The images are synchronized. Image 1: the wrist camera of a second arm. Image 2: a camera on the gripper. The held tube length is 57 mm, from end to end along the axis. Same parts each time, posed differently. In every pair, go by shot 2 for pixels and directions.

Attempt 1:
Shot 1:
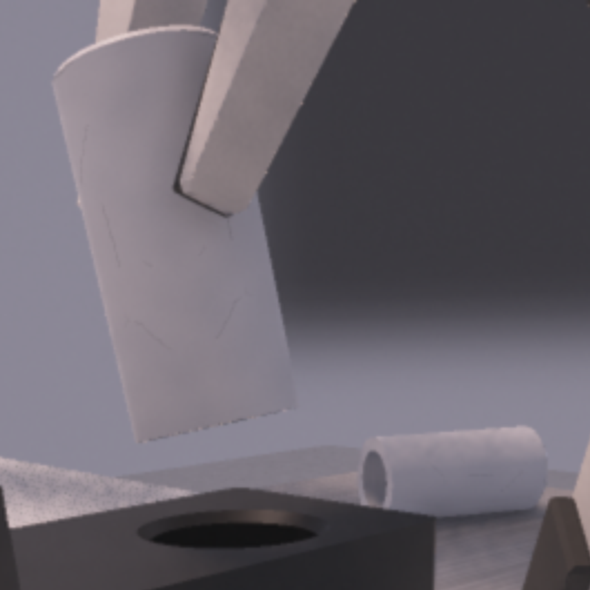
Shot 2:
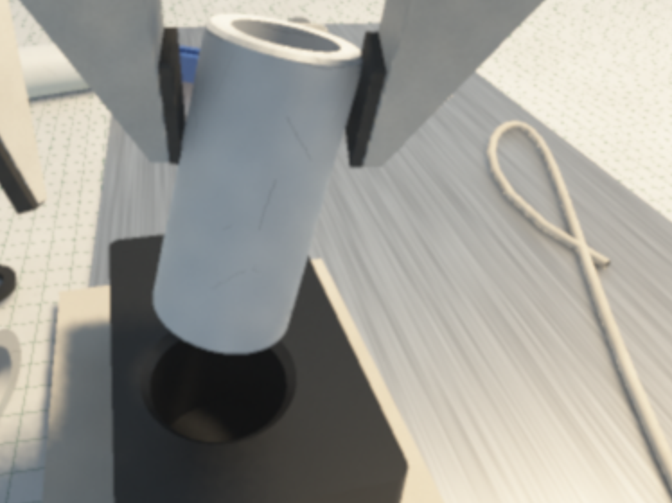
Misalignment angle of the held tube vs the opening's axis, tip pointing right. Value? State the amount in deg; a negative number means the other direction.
-11

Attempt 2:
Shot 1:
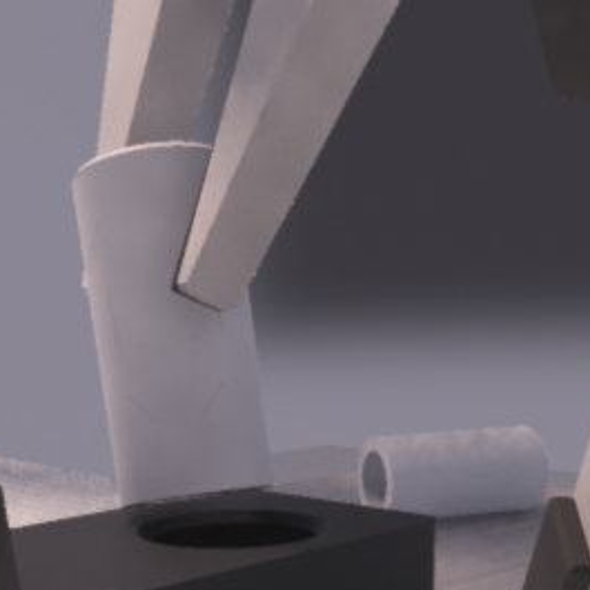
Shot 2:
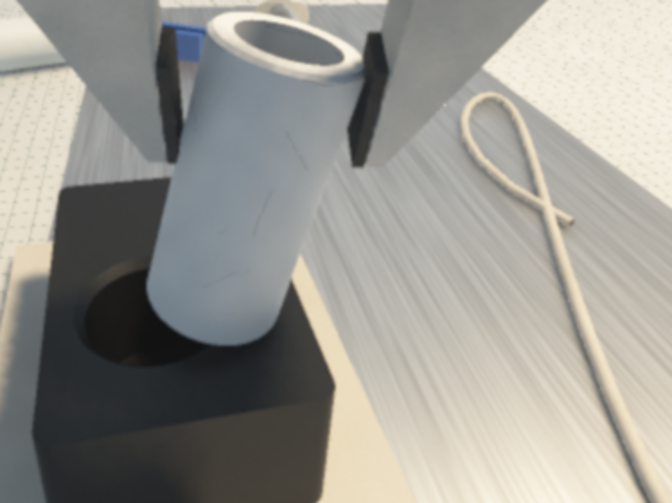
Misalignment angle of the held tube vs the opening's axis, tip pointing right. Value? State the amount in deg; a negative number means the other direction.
-13
